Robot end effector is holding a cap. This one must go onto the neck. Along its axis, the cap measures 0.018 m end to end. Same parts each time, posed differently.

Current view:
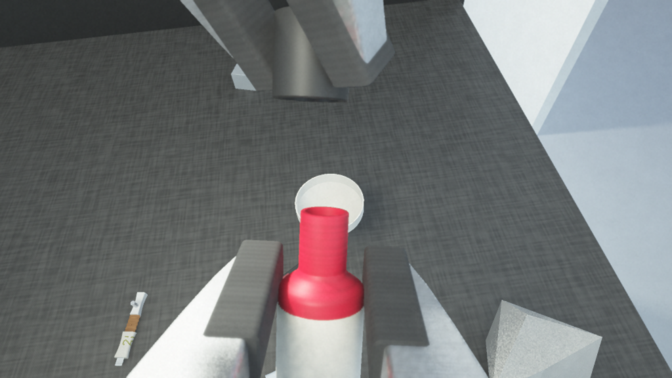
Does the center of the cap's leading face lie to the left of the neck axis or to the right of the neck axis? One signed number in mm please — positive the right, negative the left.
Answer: -4.3

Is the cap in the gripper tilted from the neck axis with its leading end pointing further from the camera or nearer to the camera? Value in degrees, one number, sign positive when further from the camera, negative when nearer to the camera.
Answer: 0

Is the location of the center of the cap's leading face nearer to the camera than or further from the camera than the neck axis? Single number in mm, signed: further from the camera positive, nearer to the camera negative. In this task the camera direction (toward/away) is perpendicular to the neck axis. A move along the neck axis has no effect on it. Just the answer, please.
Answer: 2.6

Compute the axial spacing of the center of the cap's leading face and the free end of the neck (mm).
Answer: 25.8

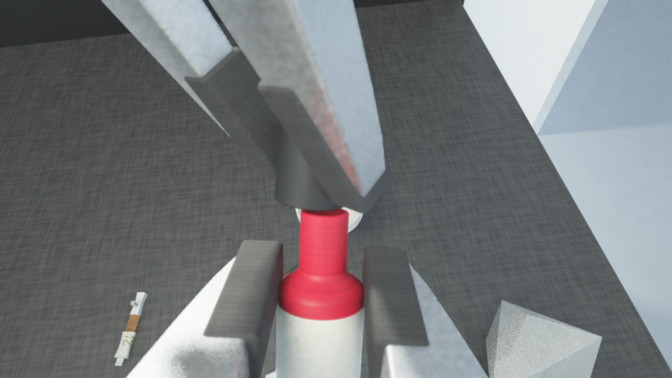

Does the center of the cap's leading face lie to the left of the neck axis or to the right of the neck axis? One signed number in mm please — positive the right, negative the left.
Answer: -3.5

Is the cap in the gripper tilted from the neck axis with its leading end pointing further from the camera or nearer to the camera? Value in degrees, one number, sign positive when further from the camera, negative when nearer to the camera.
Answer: 4

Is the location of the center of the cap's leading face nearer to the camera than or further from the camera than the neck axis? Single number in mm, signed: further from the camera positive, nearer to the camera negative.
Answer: 3.5

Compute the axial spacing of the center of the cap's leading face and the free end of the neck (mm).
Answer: 1.8

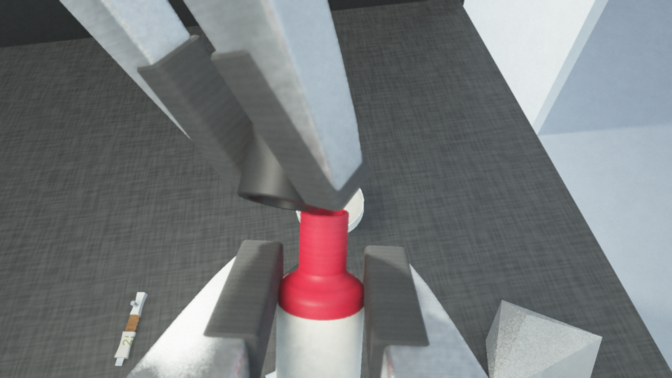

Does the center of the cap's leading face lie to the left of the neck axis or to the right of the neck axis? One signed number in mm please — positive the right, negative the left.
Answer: -10.5

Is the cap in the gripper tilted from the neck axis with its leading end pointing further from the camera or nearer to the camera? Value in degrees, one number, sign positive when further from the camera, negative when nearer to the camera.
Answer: -19

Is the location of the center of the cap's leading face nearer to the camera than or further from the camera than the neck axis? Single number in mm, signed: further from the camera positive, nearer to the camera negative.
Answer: -8.3

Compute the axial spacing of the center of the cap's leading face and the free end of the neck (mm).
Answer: 3.3

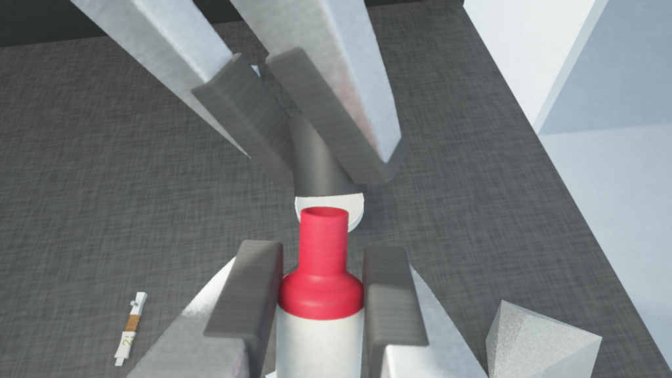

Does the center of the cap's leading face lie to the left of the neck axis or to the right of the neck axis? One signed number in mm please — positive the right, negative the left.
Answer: 1.4

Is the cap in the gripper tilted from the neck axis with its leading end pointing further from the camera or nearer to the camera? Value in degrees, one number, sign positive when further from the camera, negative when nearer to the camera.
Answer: -6

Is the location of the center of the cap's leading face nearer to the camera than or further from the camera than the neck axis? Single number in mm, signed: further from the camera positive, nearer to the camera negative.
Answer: 1.6

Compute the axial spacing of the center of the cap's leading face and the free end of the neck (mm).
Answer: 4.0
